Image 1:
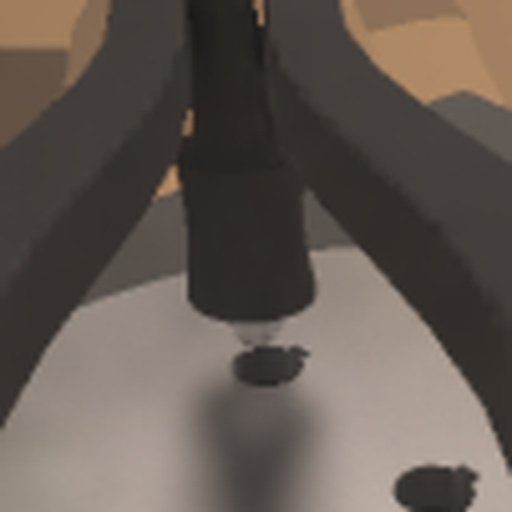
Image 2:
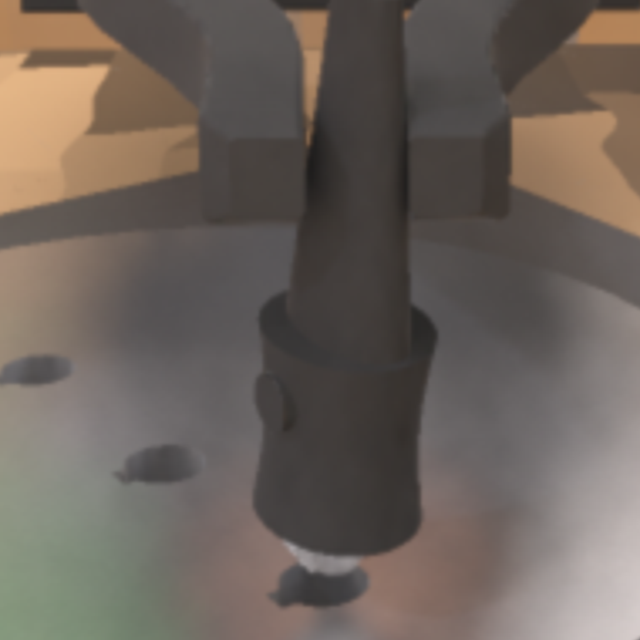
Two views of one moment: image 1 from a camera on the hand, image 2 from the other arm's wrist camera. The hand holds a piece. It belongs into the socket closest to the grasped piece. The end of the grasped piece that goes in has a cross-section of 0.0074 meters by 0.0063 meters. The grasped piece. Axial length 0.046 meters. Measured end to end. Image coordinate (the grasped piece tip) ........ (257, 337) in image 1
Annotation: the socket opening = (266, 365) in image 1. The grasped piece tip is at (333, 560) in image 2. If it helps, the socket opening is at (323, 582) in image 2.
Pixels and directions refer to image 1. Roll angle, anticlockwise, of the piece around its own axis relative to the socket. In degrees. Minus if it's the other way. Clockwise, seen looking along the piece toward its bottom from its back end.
-3
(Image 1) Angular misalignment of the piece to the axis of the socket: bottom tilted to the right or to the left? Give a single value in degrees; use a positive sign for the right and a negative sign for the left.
4
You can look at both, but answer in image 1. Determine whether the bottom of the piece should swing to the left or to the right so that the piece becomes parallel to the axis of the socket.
Left
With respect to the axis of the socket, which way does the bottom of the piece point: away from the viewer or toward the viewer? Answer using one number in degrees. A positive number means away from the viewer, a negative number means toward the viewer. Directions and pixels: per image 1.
-4
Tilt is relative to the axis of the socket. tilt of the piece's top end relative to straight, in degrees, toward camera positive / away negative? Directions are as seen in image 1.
-4°
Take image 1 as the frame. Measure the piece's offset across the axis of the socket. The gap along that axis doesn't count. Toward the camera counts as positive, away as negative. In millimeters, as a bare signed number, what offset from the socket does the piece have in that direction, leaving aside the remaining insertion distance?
-1.1
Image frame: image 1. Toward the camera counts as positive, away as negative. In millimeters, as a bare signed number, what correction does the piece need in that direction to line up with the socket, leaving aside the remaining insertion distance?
1.1
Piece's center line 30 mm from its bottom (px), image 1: (227, 54)
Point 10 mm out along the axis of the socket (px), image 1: (264, 277)
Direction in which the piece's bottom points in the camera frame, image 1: [0.09, 0.96, 0.25]
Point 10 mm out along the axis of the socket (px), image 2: (321, 468)
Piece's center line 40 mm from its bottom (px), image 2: (363, 67)
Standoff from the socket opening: 2.6 mm
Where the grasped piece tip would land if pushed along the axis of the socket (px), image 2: (334, 589)
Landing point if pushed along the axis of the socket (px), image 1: (258, 359)
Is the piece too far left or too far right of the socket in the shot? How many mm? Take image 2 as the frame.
Right, 0.8 mm
